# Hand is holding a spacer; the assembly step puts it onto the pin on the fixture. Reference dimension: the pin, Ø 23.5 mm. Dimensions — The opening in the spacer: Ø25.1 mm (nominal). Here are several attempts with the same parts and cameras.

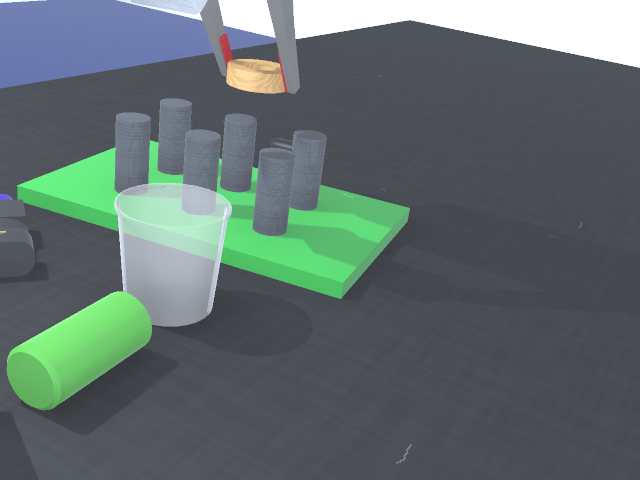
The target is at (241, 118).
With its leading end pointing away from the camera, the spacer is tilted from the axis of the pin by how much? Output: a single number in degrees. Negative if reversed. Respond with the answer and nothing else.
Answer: 0
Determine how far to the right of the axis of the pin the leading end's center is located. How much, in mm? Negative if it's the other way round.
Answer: 9.8
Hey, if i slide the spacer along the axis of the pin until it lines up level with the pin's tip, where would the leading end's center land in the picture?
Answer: (254, 119)

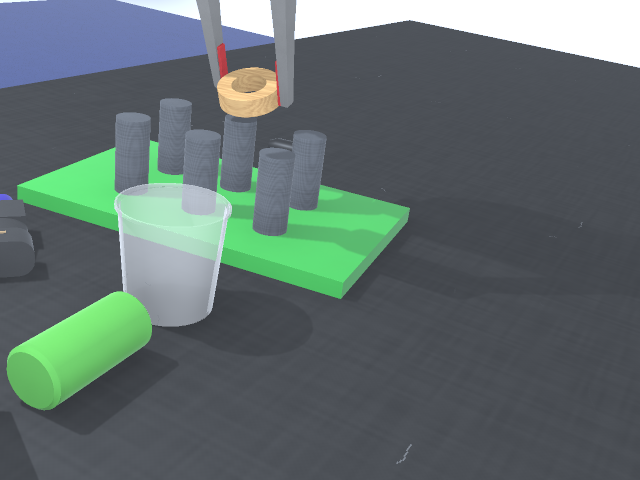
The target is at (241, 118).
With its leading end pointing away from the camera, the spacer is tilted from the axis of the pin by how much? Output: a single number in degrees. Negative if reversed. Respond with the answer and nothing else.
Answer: 17
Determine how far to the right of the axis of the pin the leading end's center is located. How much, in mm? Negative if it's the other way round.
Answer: 6.0
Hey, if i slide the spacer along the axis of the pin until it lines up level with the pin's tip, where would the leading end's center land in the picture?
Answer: (249, 121)

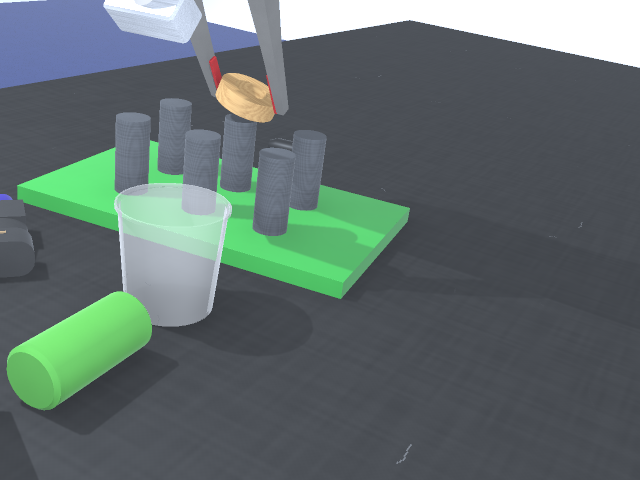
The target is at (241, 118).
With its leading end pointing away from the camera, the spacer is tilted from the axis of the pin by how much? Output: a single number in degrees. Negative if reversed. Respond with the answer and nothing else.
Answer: 9
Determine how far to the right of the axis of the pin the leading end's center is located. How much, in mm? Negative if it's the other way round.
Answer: 1.6
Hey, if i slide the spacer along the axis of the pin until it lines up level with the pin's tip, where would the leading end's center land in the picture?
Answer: (243, 116)

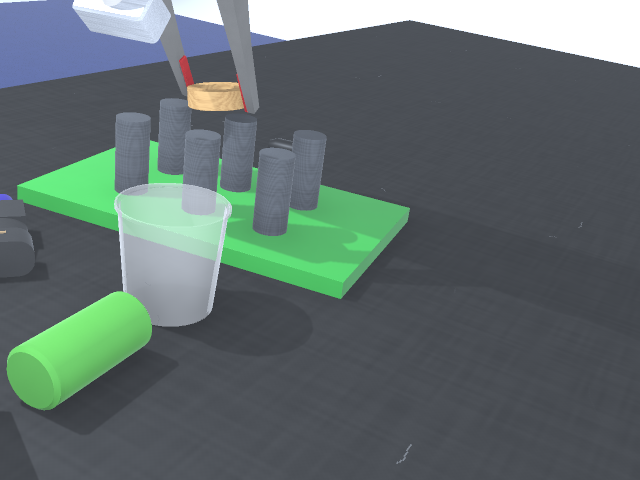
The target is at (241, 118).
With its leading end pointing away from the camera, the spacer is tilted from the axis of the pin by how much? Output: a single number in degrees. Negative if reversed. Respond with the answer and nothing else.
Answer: -4
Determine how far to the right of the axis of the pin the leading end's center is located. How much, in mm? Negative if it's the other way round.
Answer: -17.0
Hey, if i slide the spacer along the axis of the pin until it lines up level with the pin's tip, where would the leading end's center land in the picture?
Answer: (218, 111)

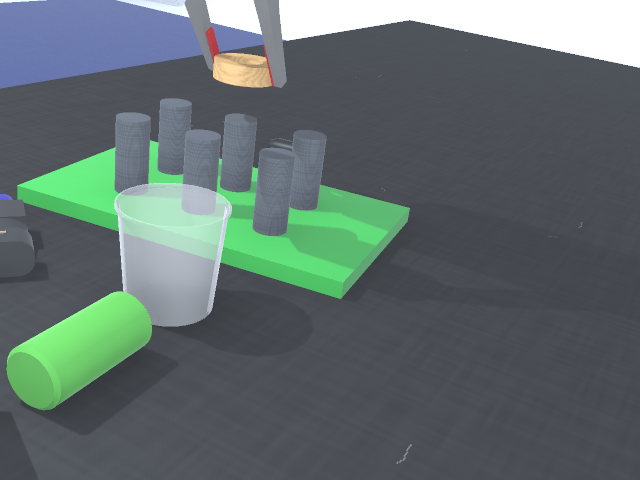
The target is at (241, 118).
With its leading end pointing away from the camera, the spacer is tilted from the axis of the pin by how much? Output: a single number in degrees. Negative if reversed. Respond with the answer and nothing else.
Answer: 0
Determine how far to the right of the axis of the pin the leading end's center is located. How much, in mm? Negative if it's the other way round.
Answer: 0.0
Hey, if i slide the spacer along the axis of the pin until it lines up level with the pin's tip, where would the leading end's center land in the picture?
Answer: (241, 118)

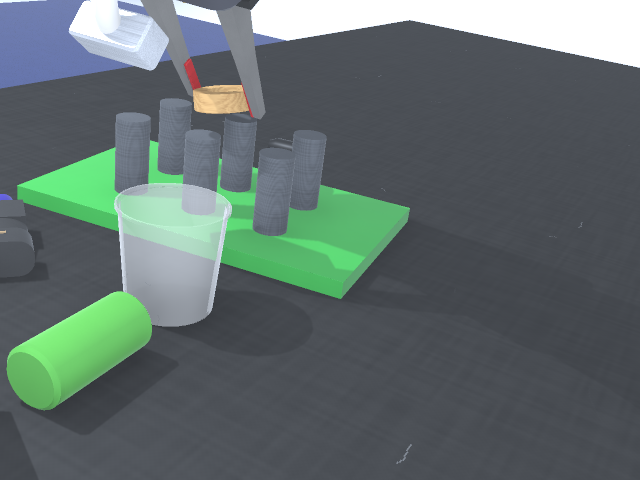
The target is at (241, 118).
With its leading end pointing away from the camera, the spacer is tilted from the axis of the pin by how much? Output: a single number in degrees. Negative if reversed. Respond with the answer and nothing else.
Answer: -6
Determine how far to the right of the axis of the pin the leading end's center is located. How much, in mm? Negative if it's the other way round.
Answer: -11.8
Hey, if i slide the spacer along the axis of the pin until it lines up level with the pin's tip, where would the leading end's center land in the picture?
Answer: (225, 116)

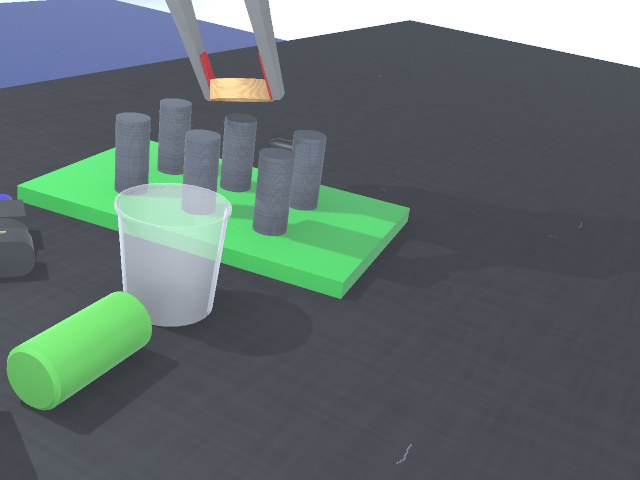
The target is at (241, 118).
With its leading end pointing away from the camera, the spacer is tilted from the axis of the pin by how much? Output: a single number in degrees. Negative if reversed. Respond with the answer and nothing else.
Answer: -18
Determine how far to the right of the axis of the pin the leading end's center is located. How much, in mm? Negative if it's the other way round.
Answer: -0.4
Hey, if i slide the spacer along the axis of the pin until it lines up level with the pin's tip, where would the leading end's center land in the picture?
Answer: (240, 123)

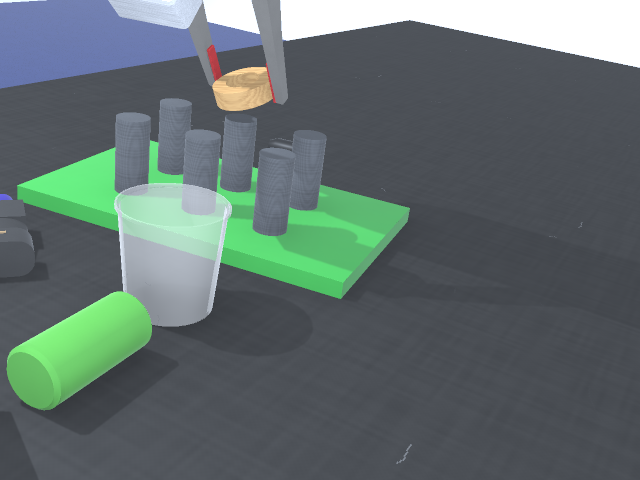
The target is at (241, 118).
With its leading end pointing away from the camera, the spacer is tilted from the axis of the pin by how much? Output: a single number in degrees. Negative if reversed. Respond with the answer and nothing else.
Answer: 9
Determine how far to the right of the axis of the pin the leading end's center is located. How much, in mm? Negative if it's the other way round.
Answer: 3.3
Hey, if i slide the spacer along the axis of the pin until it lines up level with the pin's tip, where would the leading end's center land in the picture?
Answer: (245, 118)
